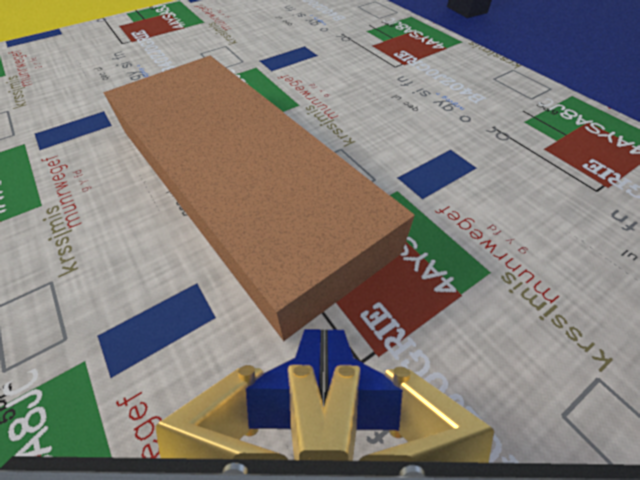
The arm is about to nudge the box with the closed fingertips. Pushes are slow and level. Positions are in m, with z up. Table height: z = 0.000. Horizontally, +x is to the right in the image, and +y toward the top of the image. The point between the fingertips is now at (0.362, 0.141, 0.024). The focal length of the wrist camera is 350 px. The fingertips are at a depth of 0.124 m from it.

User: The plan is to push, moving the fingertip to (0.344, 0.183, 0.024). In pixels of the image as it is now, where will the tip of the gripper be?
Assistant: (281, 248)

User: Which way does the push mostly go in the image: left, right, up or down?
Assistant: up

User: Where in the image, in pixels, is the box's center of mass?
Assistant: (238, 164)

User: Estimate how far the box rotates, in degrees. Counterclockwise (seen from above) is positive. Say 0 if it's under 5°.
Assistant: 0
